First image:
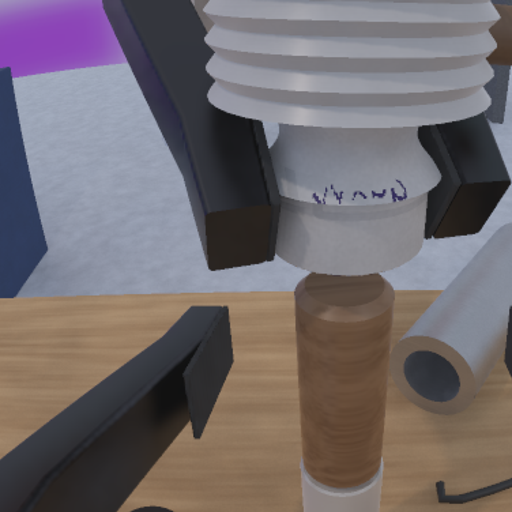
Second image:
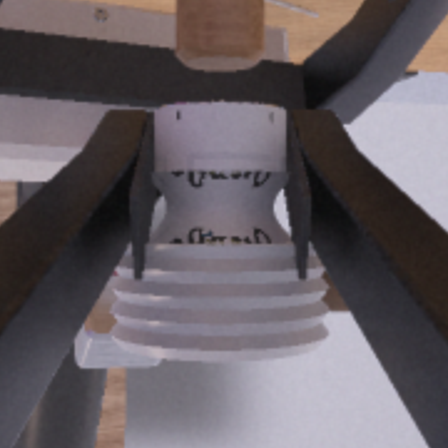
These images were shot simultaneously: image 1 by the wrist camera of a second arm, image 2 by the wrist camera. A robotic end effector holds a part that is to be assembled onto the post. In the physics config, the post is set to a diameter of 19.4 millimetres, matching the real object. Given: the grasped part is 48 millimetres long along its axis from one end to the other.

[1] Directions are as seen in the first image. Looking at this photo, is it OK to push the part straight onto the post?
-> Yes. It's lined up and straight, so guide it straight on.

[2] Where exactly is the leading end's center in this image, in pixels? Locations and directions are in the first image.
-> [345, 236]

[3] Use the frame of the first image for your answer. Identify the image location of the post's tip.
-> [344, 283]

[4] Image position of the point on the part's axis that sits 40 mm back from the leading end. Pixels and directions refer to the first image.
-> [351, 11]

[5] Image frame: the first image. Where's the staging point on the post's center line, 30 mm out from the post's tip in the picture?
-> [348, 132]

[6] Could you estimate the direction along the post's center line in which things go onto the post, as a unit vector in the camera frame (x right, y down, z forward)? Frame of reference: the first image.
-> [-0.04, 0.80, 0.60]

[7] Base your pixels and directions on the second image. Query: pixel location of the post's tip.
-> [220, 64]

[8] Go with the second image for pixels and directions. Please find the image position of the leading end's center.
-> [220, 111]

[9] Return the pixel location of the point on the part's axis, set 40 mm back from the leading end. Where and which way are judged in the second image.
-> [219, 301]

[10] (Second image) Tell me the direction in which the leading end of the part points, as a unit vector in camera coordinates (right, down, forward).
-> [0.00, -0.99, 0.11]

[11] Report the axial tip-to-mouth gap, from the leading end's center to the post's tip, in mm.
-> 10.3 mm

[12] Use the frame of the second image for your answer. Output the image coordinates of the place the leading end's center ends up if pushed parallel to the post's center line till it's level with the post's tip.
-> [220, 64]

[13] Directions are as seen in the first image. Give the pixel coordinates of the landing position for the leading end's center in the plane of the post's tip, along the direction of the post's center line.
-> [344, 283]
